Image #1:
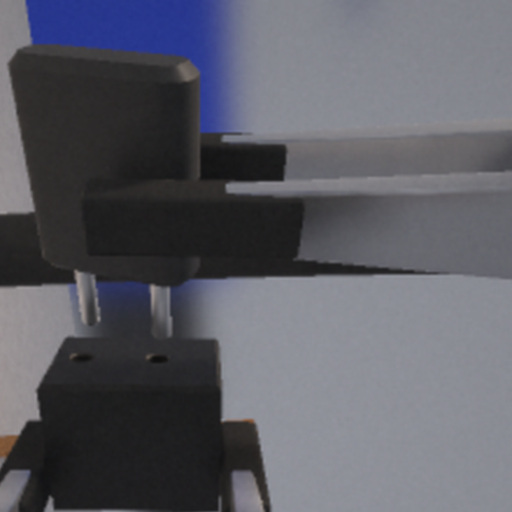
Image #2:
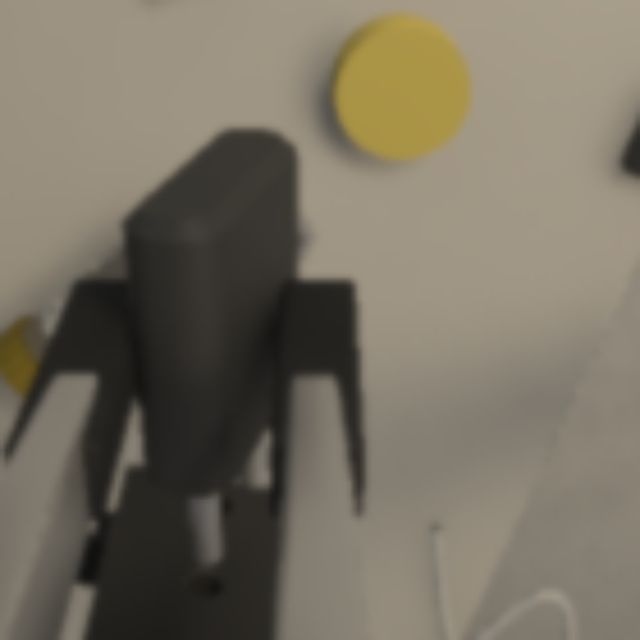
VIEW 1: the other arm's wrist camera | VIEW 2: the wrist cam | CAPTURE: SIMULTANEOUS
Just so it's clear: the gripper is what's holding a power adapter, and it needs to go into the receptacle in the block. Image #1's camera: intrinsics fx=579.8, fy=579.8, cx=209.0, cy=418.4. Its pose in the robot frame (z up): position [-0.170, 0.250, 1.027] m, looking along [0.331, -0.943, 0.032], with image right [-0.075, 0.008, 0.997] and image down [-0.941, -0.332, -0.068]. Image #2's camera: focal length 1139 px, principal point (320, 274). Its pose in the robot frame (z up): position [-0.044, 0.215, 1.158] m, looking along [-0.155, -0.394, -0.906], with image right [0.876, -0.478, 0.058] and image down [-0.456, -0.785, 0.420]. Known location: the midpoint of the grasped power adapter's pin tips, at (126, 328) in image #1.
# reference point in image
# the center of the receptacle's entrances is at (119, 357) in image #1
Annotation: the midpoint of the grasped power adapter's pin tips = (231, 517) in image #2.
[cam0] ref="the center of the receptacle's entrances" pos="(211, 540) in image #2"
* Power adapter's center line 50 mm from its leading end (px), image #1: (106, 105)
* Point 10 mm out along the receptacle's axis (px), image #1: (117, 319)
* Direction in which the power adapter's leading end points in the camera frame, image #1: [-0.02, 0.74, 0.67]
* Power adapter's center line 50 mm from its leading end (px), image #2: (217, 226)
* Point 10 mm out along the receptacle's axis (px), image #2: (222, 492)
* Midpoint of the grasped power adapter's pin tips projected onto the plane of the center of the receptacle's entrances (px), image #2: (223, 550)
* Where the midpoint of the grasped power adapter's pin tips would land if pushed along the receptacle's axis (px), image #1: (127, 354)

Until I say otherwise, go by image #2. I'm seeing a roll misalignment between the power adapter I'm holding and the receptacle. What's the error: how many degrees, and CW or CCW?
18° CW

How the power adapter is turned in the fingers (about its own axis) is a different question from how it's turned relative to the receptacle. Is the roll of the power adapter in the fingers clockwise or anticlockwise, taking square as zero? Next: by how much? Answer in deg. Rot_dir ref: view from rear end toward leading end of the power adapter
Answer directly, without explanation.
Clockwise, 18 deg

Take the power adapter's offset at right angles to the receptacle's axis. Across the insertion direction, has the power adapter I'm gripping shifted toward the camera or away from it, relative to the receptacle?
It has shifted toward the camera.

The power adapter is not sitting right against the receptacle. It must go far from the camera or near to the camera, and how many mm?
Far from the camera, by 1.5 mm.

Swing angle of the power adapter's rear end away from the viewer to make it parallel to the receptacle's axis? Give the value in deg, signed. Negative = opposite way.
+1

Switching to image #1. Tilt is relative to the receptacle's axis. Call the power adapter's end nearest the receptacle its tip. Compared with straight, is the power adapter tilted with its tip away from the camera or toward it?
It's tilted with its tip away from the camera.
